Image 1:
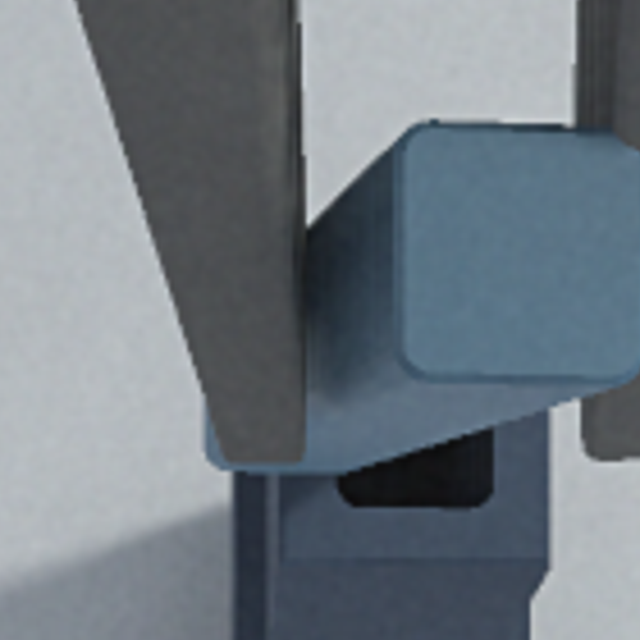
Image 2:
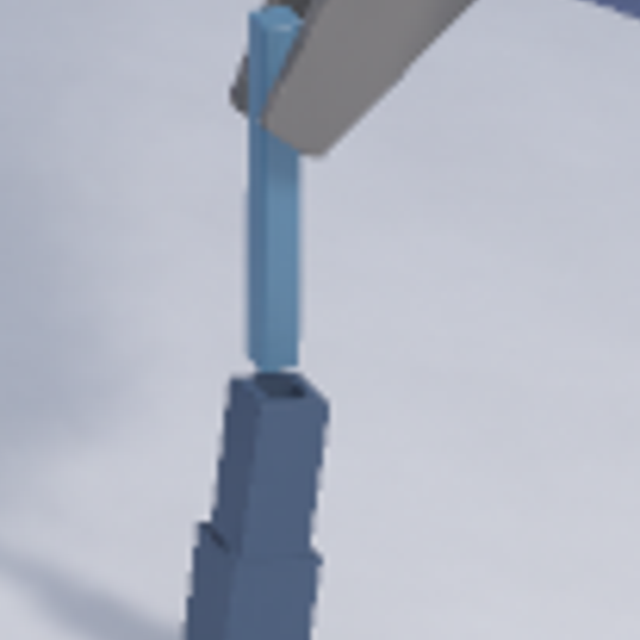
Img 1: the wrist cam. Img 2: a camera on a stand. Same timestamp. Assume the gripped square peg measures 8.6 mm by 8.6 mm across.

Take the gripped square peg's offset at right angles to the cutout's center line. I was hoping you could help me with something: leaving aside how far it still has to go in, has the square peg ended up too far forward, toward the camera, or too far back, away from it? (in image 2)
back
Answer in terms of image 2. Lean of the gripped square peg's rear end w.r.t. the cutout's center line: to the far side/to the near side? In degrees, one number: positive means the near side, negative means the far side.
9
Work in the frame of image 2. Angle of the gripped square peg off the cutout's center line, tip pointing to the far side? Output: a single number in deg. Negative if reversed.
9
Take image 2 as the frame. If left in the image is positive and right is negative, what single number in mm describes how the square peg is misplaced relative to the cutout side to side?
+2 mm
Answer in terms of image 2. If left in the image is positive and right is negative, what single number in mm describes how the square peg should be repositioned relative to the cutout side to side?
-2 mm
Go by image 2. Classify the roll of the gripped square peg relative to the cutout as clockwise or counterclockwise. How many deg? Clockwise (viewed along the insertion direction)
0°
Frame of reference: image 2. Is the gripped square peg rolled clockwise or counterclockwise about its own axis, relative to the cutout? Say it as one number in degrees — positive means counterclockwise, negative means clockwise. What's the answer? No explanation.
0
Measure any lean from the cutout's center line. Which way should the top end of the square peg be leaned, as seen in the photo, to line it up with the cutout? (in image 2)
Right
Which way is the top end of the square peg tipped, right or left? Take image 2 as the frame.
It's tipped left.
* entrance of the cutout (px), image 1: (415, 430)
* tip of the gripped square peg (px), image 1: (282, 393)
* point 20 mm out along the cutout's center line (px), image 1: (440, 342)
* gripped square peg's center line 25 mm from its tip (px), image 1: (339, 360)
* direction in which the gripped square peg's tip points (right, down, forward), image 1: [-0.18, -0.08, 0.98]
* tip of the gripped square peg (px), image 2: (272, 362)
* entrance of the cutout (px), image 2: (280, 388)
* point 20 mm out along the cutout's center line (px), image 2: (293, 292)
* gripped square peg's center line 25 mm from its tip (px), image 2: (273, 248)
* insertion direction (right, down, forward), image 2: [-0.17, 0.87, 0.46]
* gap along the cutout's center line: 2 mm
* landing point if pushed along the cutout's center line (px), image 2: (271, 373)
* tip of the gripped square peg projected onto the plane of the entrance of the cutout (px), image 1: (281, 403)
